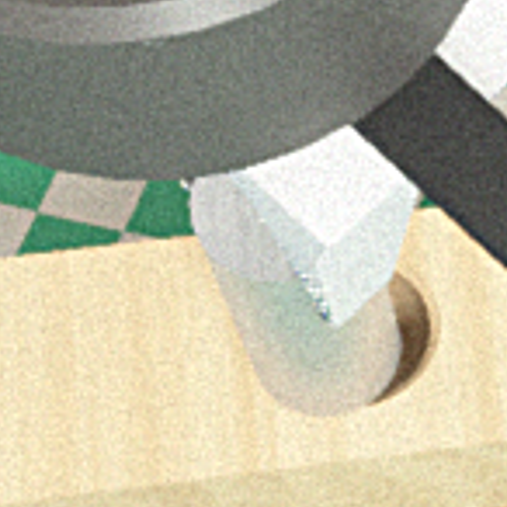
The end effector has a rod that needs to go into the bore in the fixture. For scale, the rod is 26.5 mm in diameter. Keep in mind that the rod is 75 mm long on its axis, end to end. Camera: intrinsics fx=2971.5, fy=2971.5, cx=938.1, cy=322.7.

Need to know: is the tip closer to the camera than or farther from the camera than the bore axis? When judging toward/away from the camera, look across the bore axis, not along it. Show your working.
Tip at (326, 346), bore at (352, 326)
Gap along the axis ≈ 1.4 mm
Pushed straight in, it lands at (326, 349)
Its miss has a component of 15.9 px closer to the camera
Scale that way ≈ 5.08 px/mm
Offset = 15.9 / 5.08 = 3.1 mm
Answer: closer
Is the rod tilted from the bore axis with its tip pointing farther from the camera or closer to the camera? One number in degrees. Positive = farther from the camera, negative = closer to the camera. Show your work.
If it were straight, the rod would be seen about 24° from end-on
It's seen about 19° from end-on
Its rear end leans 24 - 19 = 5° closer to the camera, so its tip points farther from the camera
Answer: 5
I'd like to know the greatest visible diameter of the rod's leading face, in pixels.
151 px
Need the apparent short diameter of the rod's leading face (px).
139 px
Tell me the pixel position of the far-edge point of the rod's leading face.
(307, 279)
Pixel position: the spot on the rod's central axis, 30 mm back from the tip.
(307, 293)
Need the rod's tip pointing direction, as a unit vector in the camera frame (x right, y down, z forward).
[-0.09, 0.31, 0.95]
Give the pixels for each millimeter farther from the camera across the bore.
5.1
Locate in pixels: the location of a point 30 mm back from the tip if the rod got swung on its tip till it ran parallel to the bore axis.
(305, 277)
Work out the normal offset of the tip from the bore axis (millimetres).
6.2 mm
